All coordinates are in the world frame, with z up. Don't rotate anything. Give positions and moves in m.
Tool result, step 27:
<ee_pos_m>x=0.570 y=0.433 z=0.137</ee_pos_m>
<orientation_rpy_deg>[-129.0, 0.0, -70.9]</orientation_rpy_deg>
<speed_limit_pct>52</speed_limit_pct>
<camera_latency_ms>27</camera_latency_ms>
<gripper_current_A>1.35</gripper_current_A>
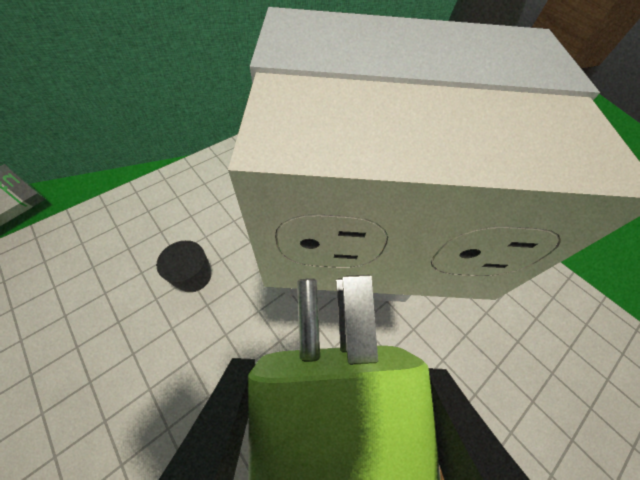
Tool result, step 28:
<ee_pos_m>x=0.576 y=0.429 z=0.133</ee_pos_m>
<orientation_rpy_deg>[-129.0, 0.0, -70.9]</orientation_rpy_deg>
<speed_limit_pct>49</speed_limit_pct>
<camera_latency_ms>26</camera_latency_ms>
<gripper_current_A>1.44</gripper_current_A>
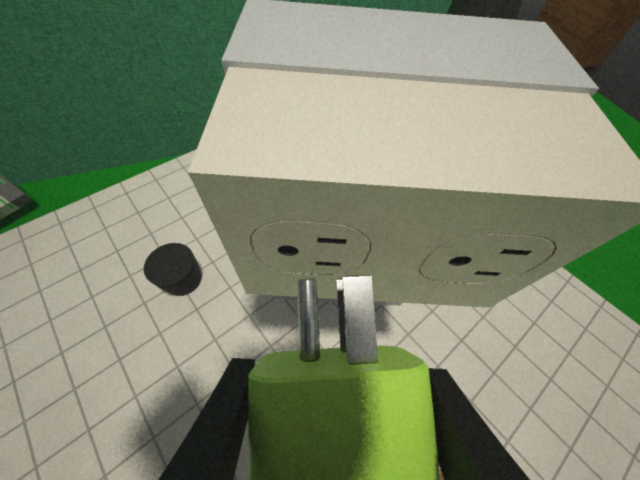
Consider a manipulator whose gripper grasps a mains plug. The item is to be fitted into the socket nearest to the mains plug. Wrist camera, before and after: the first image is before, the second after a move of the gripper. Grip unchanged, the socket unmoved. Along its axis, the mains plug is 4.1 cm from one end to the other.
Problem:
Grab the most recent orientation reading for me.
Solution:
[-129.0, 0.0, -70.9]
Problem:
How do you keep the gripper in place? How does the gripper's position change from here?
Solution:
x=0.000 y=0.000 z=0.000
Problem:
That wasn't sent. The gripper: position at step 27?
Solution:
x=0.570 y=0.433 z=0.137
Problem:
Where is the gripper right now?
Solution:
x=0.576 y=0.429 z=0.133
